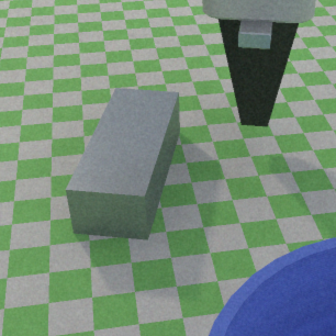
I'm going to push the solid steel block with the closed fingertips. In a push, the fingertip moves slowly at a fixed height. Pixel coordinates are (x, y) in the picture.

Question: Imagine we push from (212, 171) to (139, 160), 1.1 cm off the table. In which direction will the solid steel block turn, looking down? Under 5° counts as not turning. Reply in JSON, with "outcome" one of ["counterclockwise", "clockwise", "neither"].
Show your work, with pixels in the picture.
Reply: In the picture, it goes mostly left.
The center of mass is at (130, 157).
The push's line passes through the center of mass.
Pushing left, through the center of mass, slides it with almost no turn.
Answer: {"outcome": "neither"}
